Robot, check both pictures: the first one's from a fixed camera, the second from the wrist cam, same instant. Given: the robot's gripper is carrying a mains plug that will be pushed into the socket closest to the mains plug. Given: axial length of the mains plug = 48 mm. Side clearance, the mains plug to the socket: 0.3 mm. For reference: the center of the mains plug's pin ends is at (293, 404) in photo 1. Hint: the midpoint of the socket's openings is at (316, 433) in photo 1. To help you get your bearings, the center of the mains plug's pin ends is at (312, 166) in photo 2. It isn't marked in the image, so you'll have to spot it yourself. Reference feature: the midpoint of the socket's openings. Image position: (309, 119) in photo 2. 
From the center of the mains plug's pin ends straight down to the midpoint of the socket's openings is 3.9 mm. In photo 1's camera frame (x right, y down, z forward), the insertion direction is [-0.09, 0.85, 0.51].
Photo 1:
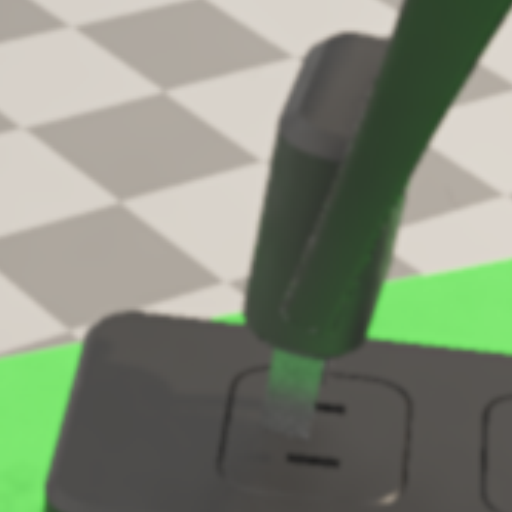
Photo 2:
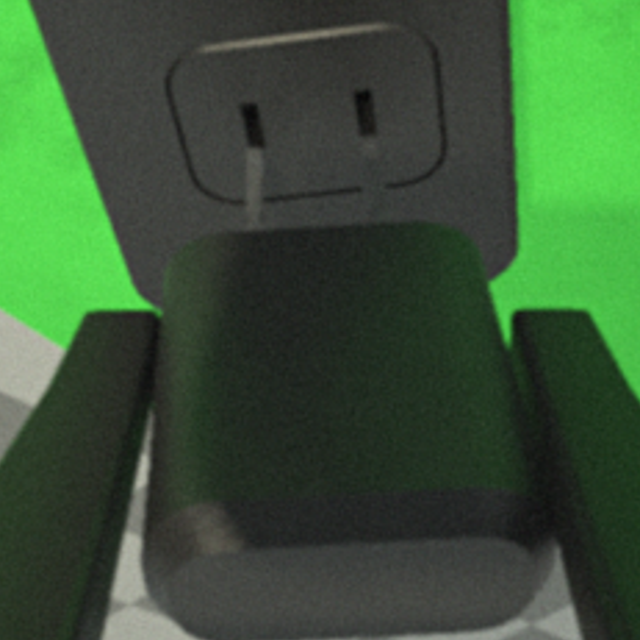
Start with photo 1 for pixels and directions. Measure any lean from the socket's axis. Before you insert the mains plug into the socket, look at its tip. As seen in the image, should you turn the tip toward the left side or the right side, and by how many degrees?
The right side, 5 degrees

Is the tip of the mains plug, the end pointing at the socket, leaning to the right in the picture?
No

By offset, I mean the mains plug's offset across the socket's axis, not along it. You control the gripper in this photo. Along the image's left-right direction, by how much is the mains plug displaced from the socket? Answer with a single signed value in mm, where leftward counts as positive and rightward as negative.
+3 mm

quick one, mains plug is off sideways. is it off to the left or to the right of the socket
to the left

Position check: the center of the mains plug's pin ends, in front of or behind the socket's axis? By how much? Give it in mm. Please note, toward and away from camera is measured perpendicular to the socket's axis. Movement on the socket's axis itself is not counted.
0 mm

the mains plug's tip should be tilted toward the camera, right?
yes

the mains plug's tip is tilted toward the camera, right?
no

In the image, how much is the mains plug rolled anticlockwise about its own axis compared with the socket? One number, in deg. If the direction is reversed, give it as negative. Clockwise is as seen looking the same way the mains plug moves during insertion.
-7

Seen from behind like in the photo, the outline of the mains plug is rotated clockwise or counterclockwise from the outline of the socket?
clockwise

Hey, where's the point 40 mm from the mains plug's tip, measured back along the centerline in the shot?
(348, 139)

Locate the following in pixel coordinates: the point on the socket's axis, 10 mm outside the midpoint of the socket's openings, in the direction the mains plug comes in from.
(323, 368)

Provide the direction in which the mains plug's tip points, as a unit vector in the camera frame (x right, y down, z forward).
[-0.18, 0.82, 0.55]

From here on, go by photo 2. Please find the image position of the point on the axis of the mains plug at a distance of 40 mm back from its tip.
(342, 494)

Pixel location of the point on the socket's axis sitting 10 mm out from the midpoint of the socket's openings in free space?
(311, 184)

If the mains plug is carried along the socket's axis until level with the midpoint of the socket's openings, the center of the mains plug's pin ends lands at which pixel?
(311, 141)

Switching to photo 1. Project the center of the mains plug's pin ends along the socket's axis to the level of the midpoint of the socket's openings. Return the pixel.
(291, 429)
